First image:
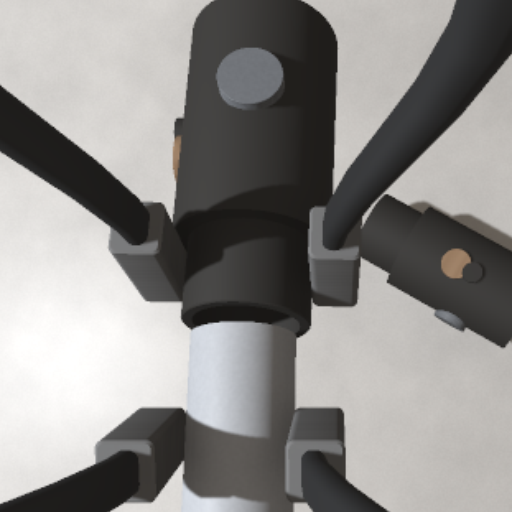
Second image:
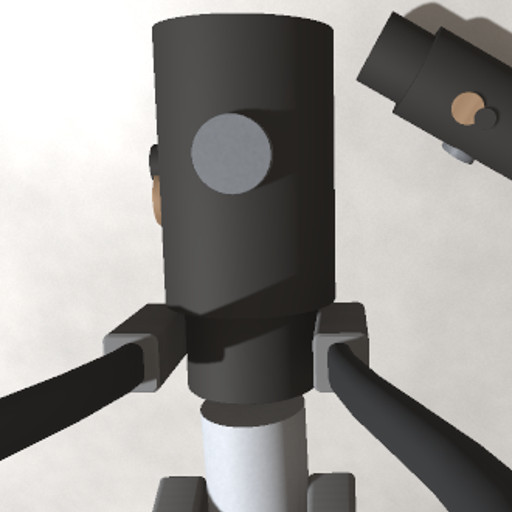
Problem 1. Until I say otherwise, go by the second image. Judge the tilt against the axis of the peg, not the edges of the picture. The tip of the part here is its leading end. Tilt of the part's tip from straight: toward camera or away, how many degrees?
Toward, 3°
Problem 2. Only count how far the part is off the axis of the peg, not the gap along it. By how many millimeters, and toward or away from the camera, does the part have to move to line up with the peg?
3.3 mm toward the camera.
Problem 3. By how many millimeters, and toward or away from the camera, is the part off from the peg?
3.3 mm away from the camera.
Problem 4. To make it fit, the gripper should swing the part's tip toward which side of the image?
Right
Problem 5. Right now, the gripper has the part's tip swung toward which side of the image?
Left
